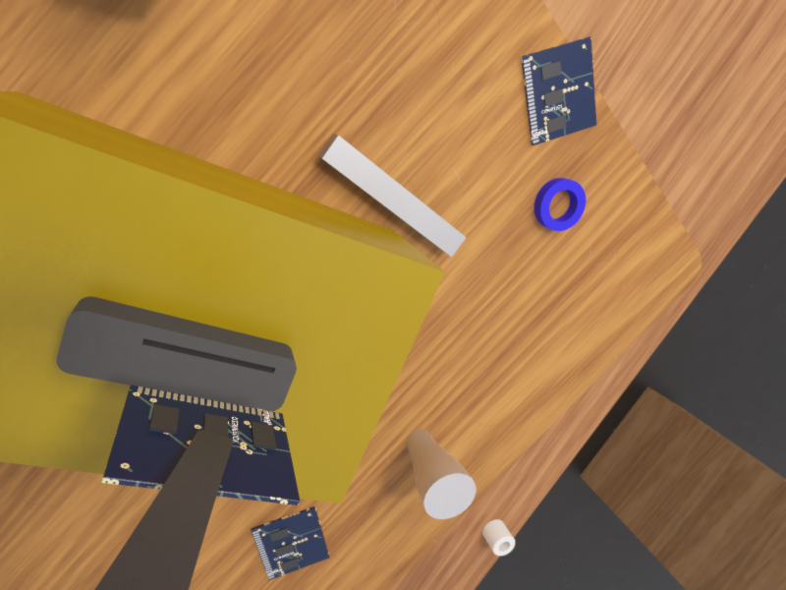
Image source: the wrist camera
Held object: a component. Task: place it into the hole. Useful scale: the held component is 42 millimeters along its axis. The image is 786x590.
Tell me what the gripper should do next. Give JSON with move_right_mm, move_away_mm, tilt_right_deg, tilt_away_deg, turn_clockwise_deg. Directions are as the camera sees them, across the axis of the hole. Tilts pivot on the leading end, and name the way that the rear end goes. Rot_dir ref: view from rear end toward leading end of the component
{"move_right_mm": 0.3, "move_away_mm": -0.2, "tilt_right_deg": 0, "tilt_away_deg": 0, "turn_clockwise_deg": 0}

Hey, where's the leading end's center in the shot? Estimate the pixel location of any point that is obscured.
(210, 401)

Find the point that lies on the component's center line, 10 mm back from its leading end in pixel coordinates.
(209, 419)

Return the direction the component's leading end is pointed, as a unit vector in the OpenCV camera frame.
[-0.30, -0.35, 0.89]

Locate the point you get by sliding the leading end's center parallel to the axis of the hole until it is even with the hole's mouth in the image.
(211, 357)

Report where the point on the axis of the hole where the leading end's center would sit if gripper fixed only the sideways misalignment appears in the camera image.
(211, 401)
